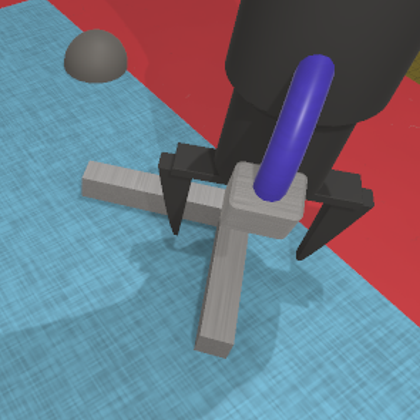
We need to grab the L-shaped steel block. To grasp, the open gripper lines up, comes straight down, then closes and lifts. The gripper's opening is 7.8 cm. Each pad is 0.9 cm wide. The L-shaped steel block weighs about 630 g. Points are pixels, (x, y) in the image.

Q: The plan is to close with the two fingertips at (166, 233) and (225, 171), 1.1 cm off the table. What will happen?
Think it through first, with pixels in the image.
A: Way in: clear.
The fingers overlap it by 0.8 cm from their tips.
Width at the pads: 2.4 cm
Once gripped, the pads press on it about 20° from head-on.
Weight: about 630 g
Center of mass: (189, 230), 2.7 cm horizontally from the middle of where it's gripped
That's more twist than the pads can resist.
Answer: It swings in the fingers, since they grip too far from its center of mass.
